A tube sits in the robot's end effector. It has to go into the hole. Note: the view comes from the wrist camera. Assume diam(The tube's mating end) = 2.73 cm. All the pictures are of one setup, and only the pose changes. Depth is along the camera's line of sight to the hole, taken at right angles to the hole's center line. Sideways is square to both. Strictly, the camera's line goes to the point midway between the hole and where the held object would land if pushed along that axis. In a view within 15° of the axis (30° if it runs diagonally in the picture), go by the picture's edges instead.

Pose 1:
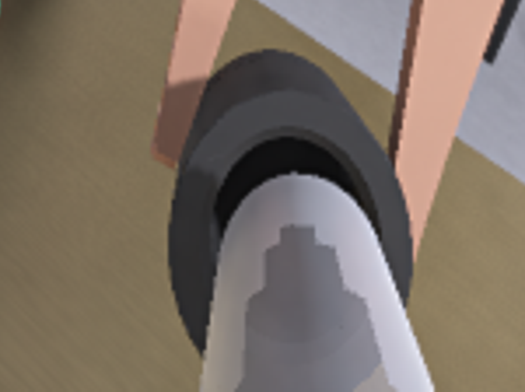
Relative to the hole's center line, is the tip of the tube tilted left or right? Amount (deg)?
Right, 3°
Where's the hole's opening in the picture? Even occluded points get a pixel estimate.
(290, 239)

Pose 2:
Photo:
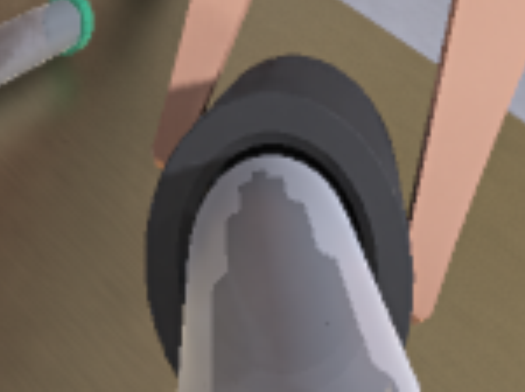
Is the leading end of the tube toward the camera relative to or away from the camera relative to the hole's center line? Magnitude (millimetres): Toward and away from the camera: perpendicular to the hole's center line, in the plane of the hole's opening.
Toward, 0.3 mm
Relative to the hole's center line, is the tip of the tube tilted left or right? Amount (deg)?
Left, 10°
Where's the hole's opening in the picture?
(275, 256)

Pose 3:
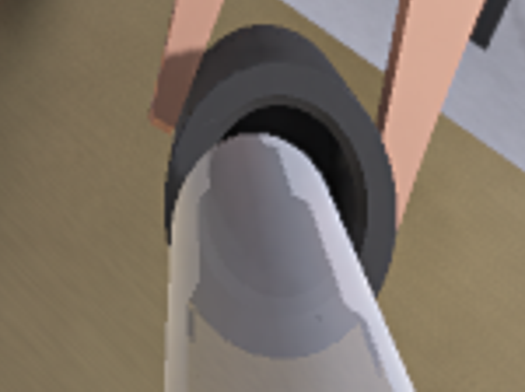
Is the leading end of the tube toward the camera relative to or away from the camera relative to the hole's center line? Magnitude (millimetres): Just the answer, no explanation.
Toward, 3.3 mm
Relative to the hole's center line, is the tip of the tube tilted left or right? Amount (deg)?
Left, 2°
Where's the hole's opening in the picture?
(280, 200)
